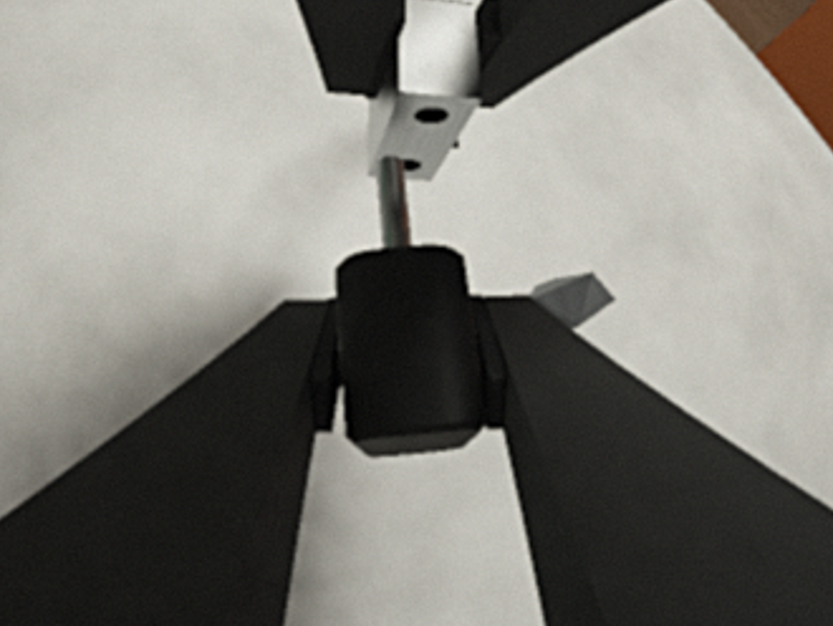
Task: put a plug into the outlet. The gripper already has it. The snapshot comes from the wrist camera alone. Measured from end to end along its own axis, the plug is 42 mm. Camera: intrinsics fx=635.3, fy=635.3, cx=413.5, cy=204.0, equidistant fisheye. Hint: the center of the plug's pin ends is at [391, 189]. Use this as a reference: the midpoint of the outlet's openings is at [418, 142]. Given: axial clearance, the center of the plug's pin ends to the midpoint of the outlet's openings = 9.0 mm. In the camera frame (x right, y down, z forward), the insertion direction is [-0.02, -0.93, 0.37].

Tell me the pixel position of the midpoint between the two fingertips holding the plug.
[407, 318]
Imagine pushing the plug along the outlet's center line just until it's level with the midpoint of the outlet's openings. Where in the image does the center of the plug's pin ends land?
[390, 141]
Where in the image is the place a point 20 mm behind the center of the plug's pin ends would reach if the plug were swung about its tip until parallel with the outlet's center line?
[392, 307]
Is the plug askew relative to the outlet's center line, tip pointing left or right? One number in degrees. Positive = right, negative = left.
-5
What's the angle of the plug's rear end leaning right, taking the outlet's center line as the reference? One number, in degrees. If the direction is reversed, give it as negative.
5
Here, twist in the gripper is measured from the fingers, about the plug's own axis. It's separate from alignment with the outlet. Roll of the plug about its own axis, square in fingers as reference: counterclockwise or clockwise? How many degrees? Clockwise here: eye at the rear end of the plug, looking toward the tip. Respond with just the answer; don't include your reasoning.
0 degrees
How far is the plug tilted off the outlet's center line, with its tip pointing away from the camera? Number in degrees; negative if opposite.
5
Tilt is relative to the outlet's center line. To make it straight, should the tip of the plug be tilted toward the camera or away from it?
The tip should be tilted 5° toward the camera.
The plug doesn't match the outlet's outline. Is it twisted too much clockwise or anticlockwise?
anticlockwise
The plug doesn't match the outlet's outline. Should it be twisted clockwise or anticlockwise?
clockwise
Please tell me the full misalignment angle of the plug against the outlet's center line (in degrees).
6
